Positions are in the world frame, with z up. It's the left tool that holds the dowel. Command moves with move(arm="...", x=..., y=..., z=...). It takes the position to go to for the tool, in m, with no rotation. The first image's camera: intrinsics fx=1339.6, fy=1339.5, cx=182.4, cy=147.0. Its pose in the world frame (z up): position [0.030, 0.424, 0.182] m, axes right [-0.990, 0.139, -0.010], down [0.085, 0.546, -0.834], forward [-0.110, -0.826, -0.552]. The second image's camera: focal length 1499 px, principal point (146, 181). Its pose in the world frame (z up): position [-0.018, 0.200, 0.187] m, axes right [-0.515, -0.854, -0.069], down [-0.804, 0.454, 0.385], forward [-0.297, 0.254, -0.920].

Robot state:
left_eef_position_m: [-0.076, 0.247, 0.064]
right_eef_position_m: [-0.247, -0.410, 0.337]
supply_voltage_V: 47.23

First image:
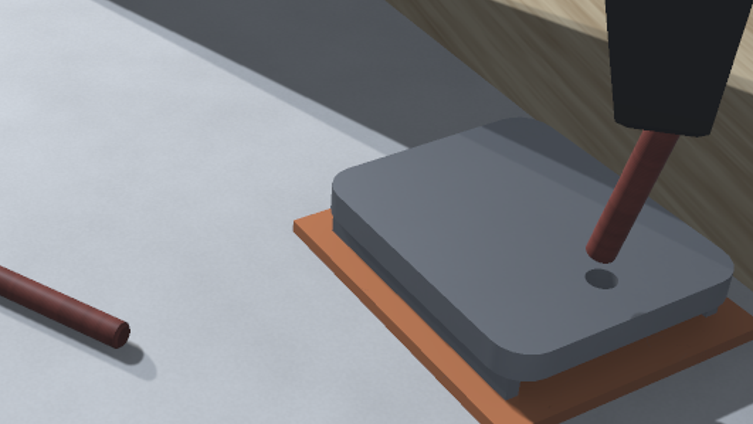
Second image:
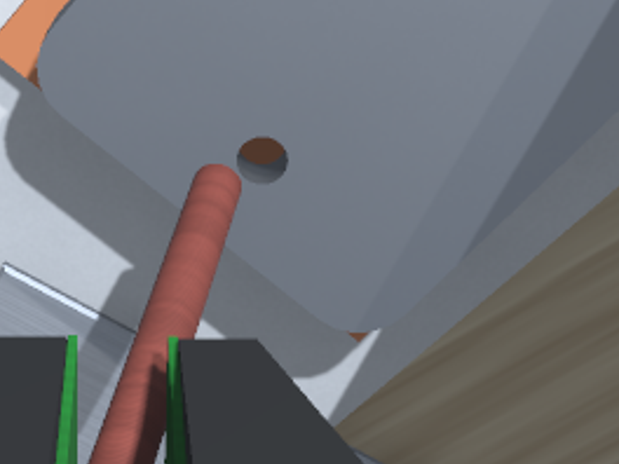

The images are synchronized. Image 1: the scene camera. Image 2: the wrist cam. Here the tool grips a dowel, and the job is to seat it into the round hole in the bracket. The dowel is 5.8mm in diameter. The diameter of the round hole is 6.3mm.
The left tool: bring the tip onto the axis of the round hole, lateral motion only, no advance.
move(arm="left", x=-0.080, y=0.243, z=0.064)
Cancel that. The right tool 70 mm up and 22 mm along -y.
move(arm="right", x=-0.247, y=-0.432, z=0.407)
